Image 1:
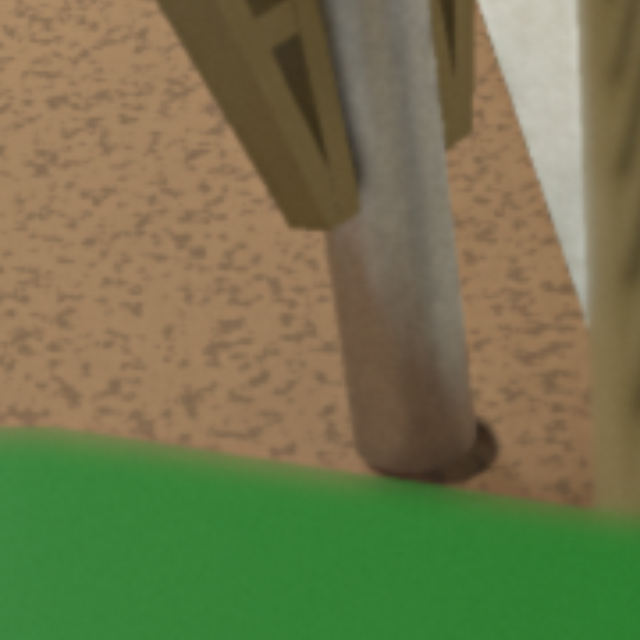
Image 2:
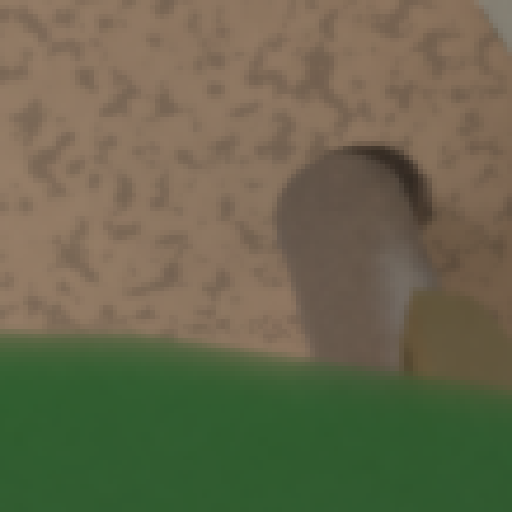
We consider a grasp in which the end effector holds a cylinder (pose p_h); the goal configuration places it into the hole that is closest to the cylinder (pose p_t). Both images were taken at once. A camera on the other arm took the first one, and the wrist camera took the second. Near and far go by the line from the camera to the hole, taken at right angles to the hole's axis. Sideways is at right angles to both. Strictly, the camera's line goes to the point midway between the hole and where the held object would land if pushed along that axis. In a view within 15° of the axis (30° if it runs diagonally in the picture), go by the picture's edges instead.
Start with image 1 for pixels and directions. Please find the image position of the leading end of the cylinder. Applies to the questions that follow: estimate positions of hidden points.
(415, 435)
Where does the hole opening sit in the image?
(432, 446)
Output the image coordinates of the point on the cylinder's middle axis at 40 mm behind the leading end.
(368, 71)
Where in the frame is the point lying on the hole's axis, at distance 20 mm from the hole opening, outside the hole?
(423, 269)
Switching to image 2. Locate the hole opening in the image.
(360, 210)
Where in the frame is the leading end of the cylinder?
(340, 212)
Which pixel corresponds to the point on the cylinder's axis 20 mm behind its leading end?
(383, 339)
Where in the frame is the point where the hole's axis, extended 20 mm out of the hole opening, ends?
(416, 326)
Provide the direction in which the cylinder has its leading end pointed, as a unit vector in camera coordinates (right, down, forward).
[-0.14, -0.58, 0.80]
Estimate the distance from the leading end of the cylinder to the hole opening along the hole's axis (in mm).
1 mm
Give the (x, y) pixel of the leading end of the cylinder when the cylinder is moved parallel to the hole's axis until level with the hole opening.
(339, 209)
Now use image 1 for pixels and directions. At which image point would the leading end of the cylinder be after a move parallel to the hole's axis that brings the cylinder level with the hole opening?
(415, 440)
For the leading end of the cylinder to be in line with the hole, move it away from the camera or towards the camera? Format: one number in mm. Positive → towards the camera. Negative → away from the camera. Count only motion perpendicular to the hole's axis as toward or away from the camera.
1
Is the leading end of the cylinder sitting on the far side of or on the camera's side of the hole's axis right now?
Far side
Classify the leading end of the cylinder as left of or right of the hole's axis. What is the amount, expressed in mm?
Left, 2 mm
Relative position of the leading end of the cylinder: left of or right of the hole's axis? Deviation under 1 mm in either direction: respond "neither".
Left
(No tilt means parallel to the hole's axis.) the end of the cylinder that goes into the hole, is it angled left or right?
right
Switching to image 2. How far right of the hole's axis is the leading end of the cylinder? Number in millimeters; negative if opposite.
-2
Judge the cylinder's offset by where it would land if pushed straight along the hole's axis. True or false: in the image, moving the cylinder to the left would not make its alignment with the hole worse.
False
